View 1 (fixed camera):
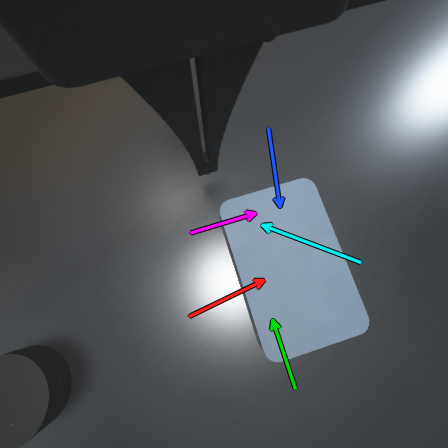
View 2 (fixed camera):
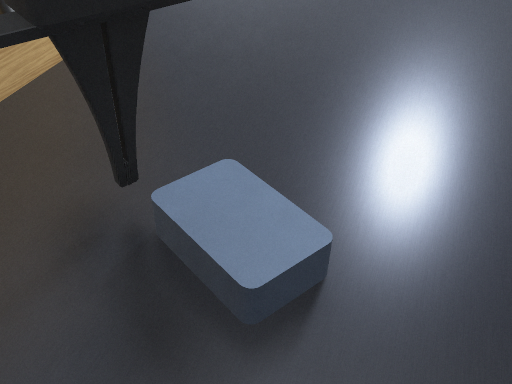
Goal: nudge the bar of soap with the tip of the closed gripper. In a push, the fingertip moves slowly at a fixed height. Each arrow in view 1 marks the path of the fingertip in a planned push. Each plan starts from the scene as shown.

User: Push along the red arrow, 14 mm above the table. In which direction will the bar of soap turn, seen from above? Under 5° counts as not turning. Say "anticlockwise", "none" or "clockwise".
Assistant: none

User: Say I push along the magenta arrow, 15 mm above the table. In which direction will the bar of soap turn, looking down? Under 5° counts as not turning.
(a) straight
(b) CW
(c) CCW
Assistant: b

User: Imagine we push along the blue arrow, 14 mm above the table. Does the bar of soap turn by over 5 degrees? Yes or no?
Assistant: No
